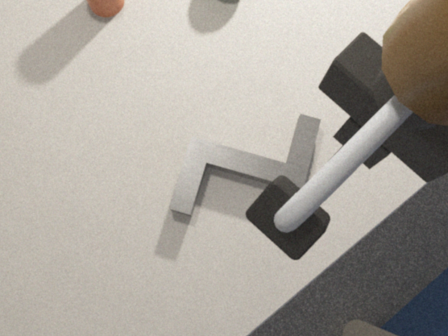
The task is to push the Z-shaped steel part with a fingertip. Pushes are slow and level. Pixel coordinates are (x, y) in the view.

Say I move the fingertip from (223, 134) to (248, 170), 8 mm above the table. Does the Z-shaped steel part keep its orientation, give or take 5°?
No.
